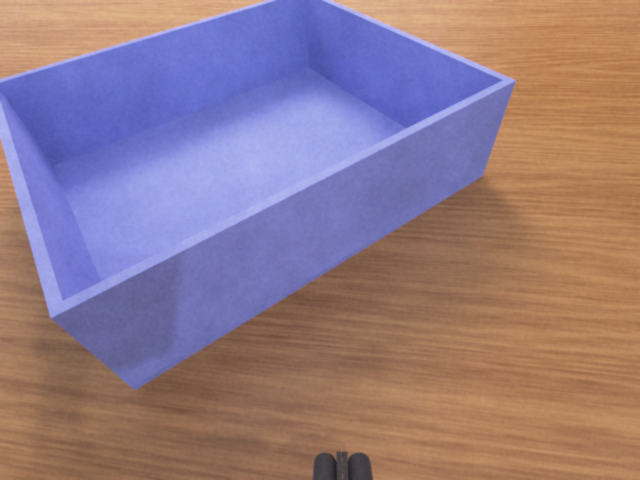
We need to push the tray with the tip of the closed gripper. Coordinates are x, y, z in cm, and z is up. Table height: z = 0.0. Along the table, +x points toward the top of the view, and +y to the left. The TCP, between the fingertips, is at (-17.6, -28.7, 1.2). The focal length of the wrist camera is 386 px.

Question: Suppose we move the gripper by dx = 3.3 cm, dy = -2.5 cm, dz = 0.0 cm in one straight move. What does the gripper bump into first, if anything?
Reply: Nothing
